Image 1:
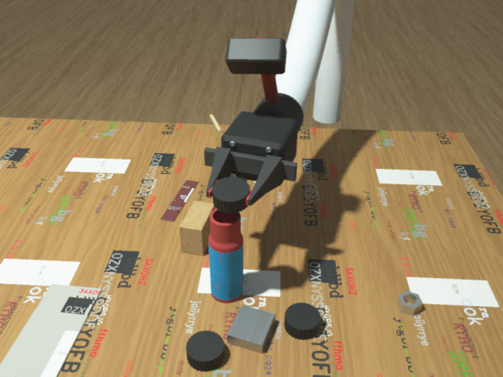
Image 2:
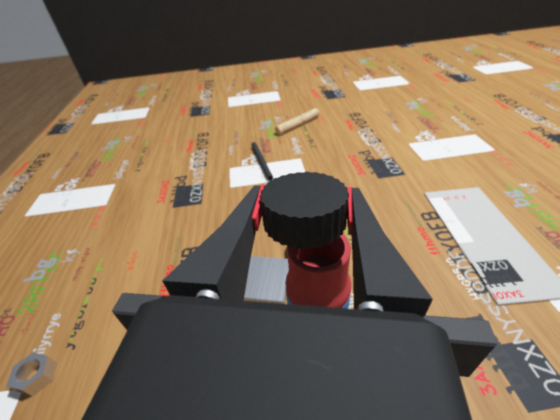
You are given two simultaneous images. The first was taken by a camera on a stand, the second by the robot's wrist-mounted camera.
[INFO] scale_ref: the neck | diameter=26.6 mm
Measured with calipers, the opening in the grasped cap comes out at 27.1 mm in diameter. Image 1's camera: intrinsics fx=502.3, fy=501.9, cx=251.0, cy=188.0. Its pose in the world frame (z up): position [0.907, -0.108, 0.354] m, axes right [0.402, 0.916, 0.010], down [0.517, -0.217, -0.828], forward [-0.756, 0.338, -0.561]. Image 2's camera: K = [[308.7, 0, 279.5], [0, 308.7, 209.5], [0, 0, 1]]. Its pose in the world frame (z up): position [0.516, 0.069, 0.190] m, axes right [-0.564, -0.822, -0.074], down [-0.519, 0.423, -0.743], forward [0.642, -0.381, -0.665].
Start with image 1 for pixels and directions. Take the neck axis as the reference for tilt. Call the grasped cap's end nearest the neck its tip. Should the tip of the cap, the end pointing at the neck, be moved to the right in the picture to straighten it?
No

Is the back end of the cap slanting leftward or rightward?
It slants leftward.
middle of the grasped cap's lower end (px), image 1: [231, 200]

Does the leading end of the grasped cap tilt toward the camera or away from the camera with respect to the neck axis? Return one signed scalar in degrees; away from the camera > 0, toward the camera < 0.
7

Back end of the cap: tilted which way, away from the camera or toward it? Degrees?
Toward the camera, 7°
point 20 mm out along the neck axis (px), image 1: [224, 196]

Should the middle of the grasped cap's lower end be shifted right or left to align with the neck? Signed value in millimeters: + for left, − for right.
5.7
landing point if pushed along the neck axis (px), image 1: [231, 215]
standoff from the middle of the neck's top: 15.9 mm
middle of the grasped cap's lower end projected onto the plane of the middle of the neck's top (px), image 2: [305, 248]
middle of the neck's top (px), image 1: [225, 215]
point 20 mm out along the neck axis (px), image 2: [318, 210]
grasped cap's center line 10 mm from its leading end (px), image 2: [304, 199]
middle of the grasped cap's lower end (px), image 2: [304, 221]
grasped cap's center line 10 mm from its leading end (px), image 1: [231, 191]
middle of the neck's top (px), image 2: [318, 246]
